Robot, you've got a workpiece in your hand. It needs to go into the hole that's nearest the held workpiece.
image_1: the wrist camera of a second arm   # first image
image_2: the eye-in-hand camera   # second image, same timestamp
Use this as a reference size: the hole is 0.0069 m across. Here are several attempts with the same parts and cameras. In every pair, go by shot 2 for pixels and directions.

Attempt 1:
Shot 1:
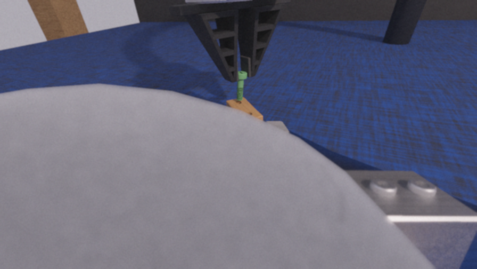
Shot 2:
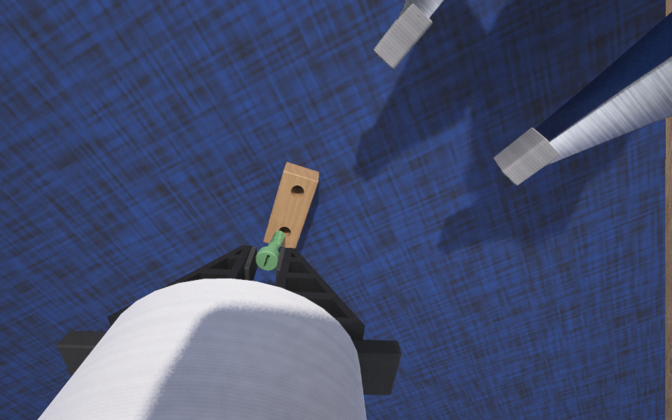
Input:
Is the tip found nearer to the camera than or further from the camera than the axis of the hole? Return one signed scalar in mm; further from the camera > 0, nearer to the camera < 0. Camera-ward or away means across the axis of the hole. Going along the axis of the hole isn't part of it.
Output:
1.0
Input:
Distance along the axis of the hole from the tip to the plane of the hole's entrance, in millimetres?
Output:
2.3 mm

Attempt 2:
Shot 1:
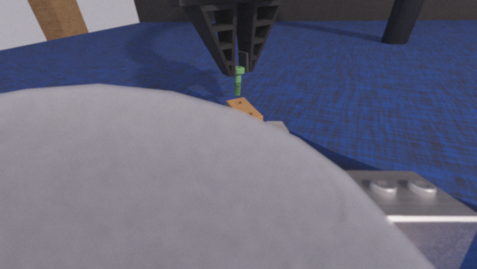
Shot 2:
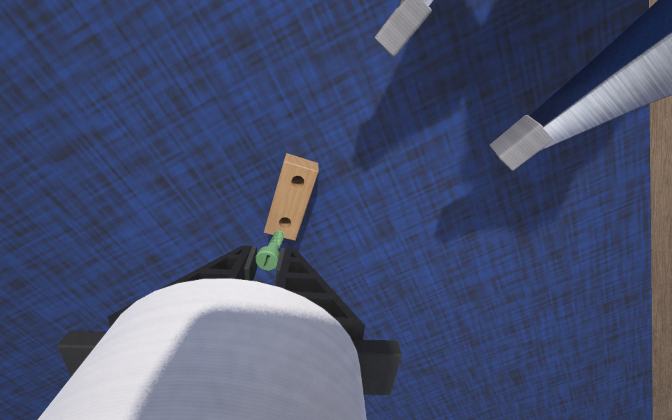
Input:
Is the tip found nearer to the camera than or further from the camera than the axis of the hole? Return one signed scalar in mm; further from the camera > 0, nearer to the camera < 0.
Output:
4.9
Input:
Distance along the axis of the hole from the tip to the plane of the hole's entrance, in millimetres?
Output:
6.0 mm

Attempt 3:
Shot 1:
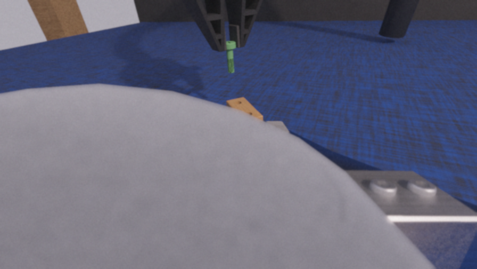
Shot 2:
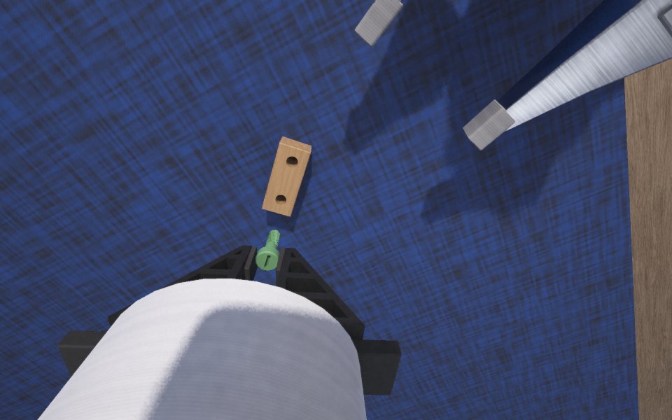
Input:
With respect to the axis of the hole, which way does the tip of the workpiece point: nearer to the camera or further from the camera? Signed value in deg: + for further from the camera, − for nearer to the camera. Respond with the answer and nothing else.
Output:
0
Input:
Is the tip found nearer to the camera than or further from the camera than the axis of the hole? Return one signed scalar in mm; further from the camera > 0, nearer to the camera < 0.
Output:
8.0
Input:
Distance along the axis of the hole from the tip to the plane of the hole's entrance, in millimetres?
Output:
28.0 mm

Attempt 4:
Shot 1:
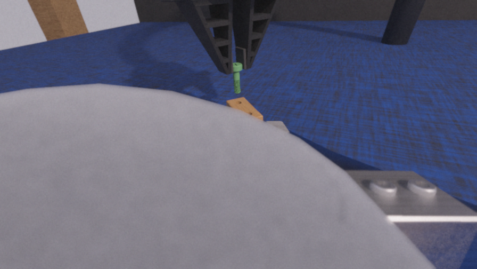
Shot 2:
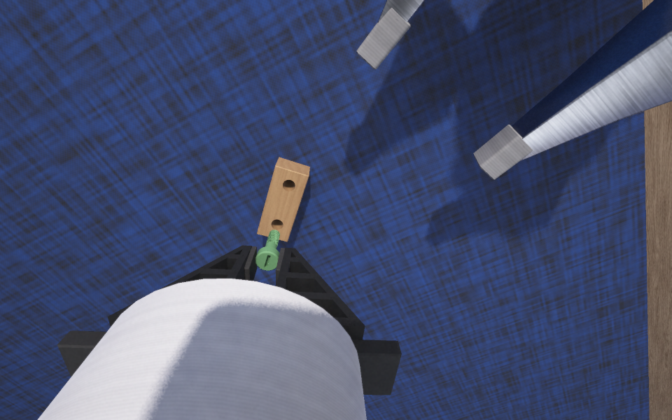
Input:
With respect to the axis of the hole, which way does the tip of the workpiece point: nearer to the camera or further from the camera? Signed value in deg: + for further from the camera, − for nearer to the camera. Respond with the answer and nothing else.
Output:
0
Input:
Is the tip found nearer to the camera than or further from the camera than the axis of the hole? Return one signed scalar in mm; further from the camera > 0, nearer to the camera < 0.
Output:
0.0
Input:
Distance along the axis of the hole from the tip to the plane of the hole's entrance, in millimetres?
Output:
10.8 mm

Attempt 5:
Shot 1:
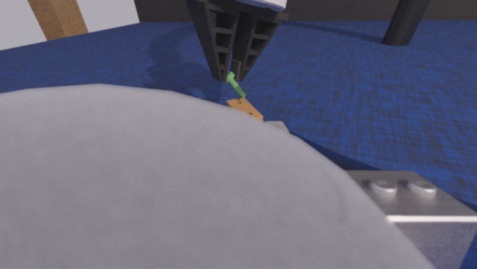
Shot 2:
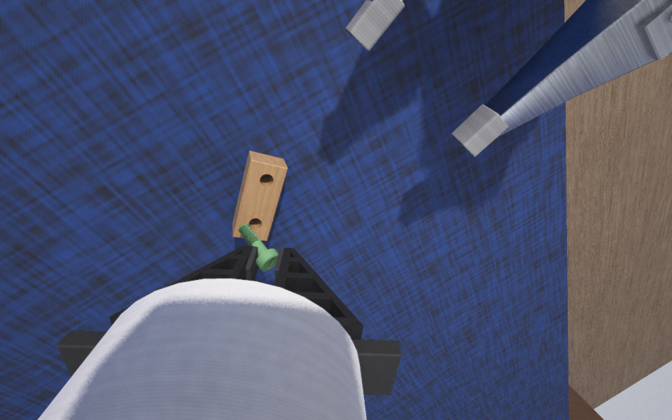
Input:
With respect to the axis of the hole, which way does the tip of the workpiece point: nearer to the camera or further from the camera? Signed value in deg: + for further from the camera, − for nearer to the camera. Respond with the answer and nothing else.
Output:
-24
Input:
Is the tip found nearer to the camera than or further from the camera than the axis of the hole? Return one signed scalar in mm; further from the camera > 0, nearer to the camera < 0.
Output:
-1.5
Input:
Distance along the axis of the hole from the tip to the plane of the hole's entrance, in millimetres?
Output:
5.2 mm
